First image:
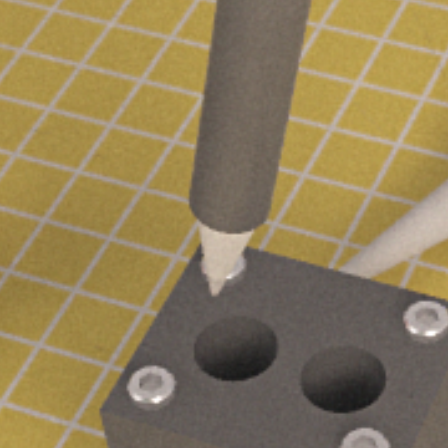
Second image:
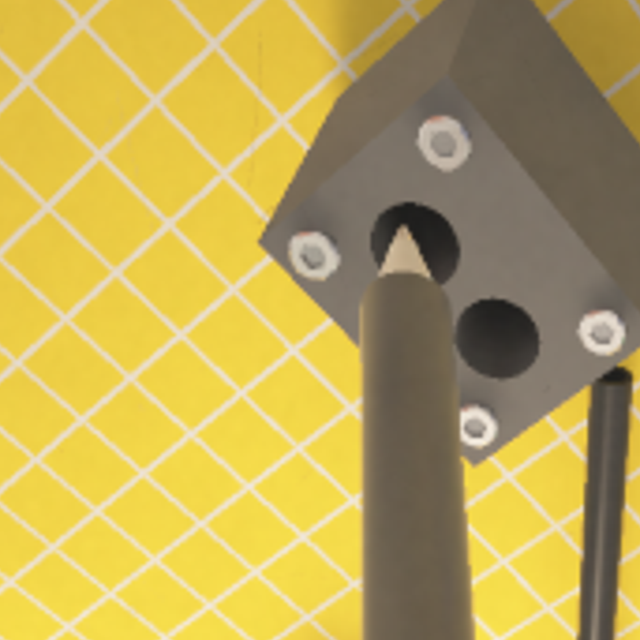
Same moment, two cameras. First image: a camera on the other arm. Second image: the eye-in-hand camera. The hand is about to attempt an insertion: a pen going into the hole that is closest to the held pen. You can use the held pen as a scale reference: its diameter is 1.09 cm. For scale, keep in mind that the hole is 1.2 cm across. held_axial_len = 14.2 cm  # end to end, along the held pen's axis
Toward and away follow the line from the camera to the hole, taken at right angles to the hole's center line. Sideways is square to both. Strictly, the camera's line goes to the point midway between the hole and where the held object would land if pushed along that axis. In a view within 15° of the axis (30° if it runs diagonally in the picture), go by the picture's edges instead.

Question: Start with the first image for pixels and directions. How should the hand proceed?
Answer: Swing the pen's tail end 11 deg left and 4 deg farther from the camera, pivoting on its leading end. Shift the pen 1.9 mm right and 4.8 mm closer to the camera. Then guide it straight in.
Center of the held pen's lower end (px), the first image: (214, 292)
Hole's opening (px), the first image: (235, 348)
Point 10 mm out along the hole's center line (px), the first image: (229, 301)
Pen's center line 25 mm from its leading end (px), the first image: (235, 170)
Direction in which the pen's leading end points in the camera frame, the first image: [-0.15, 0.61, 0.78]
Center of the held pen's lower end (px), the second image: (403, 229)
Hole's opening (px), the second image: (415, 247)
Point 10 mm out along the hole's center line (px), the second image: (404, 279)
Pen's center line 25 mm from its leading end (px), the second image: (407, 342)
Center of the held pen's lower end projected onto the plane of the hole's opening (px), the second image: (411, 208)
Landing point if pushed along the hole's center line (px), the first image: (219, 324)
